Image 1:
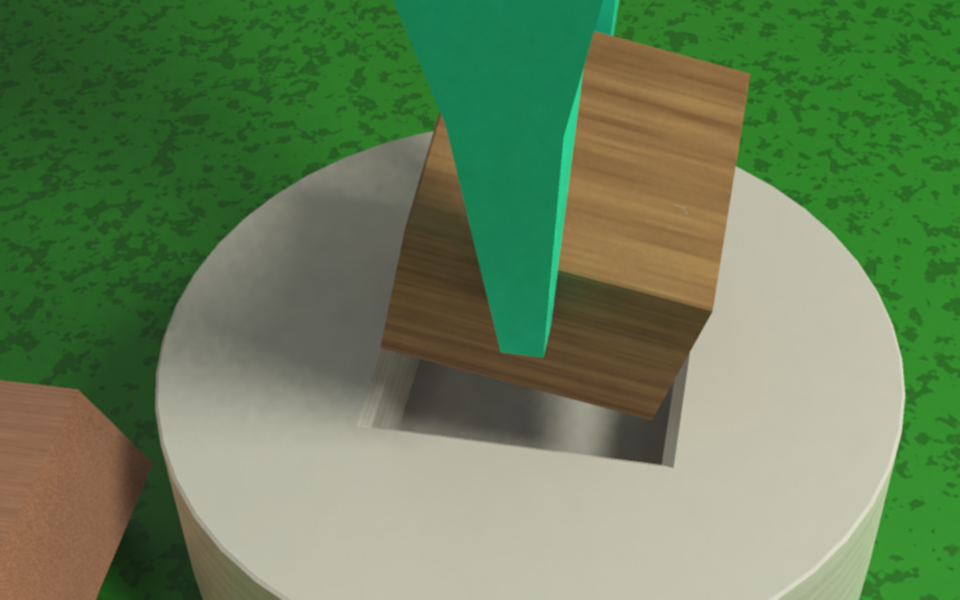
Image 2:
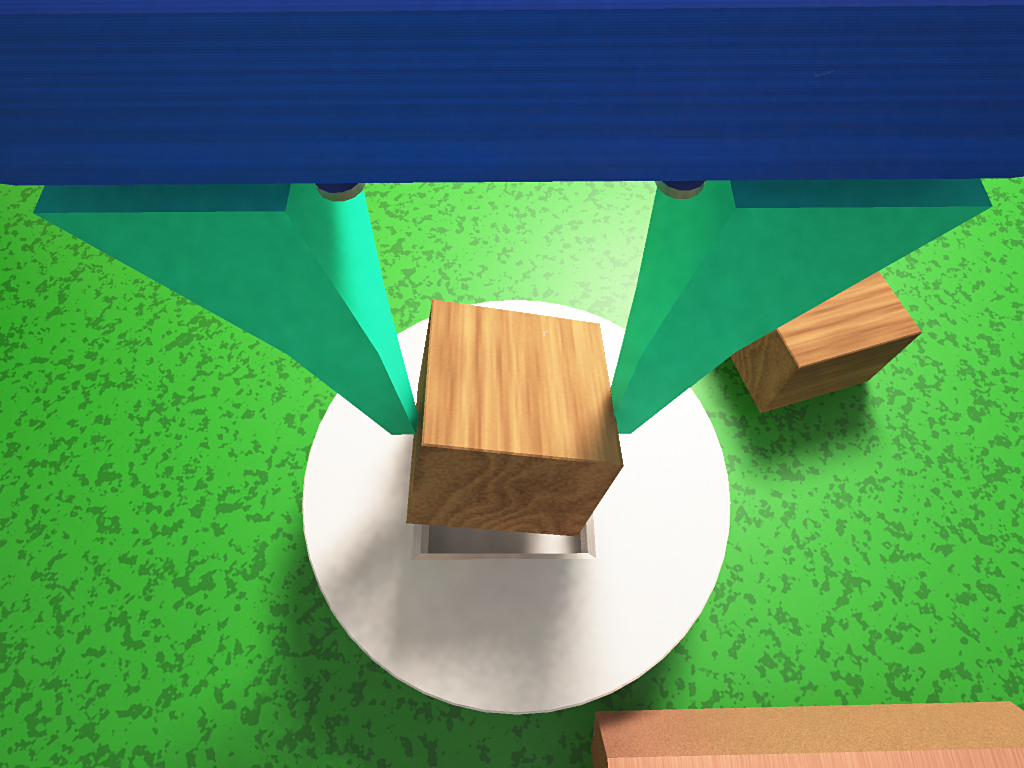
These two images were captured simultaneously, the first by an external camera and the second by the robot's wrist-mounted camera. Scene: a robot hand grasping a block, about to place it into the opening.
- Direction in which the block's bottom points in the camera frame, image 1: [-0.16, 0.50, 0.85]
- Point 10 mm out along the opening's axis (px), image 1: (539, 291)
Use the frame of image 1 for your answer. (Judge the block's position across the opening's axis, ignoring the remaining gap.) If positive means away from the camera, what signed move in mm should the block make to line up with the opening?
-3 mm
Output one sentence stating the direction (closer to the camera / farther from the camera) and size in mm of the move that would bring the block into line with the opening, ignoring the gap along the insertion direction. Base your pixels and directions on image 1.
Move it 3 mm closer to the camera.
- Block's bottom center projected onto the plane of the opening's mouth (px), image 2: (493, 471)
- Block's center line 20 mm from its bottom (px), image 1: (566, 204)
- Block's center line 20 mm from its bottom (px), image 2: (507, 415)
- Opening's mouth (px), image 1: (539, 333)
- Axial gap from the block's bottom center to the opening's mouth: 12 mm
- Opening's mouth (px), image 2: (503, 471)
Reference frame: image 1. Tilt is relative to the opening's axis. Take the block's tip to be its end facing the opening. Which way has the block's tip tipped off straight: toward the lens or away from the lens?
Away from the lens, by 15°.
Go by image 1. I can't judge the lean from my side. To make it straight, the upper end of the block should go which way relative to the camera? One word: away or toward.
away
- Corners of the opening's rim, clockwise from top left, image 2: (428, 399), (579, 398), (588, 551), (419, 552)
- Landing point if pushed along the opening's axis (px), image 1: (542, 321)
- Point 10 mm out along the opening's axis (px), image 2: (503, 459)
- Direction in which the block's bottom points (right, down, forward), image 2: [-0.21, 0.62, 0.75]
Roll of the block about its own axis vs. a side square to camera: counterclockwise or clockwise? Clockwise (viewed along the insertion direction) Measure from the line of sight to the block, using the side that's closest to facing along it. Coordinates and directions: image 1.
Counterclockwise
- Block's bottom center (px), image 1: (542, 271)
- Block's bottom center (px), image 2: (492, 457)
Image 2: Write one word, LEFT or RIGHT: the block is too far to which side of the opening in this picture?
LEFT
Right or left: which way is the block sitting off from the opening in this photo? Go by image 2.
left
